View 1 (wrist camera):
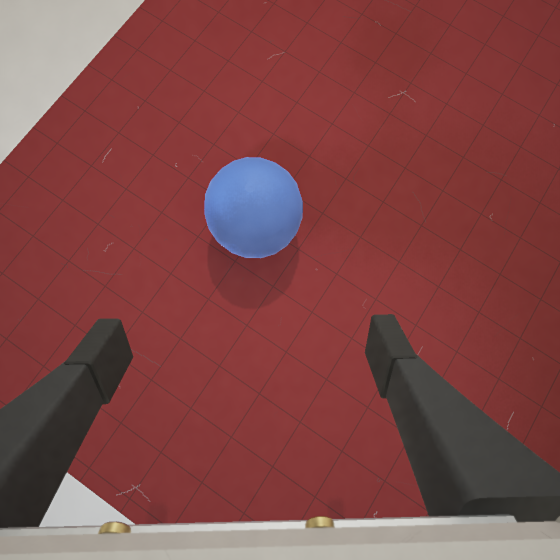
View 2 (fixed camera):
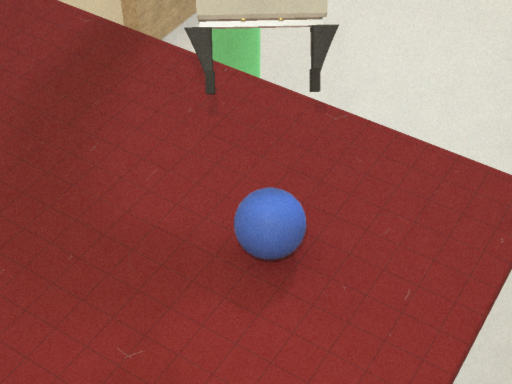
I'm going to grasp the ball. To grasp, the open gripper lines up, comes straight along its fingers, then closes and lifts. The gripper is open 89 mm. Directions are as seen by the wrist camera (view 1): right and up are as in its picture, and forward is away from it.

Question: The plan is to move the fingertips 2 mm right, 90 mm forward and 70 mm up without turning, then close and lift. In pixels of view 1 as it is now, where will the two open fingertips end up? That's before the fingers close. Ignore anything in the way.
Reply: (197, 207) and (332, 206)

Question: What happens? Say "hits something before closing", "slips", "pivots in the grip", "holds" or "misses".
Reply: holds

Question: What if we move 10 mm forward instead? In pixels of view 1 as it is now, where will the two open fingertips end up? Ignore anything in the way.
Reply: (140, 334) and (360, 330)

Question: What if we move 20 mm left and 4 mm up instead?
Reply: (73, 327) and (313, 323)

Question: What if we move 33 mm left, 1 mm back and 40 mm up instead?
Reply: (37, 231) and (280, 228)

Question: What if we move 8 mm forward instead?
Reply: (138, 334) and (361, 331)

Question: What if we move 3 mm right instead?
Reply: (136, 338) and (375, 334)

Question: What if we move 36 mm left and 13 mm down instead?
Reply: (29, 373) and (270, 368)

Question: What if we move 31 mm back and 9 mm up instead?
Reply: (71, 326) and (399, 320)

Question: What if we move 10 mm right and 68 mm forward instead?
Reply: (202, 316) and (352, 314)
